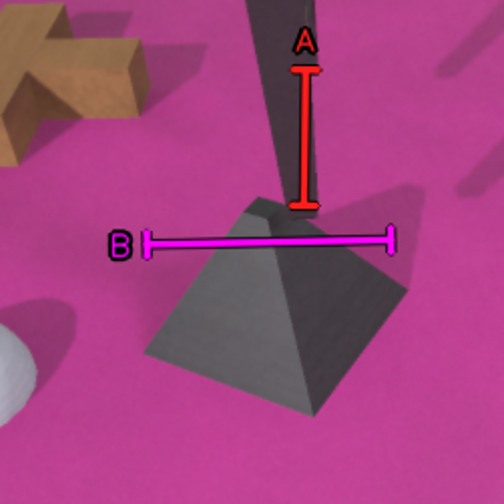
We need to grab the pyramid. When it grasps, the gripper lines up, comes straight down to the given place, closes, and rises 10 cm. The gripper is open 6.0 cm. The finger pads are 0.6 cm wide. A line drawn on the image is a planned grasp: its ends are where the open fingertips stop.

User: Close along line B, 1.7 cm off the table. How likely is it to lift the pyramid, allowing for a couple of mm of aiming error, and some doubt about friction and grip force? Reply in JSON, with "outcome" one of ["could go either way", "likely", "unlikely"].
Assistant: {"outcome": "unlikely"}
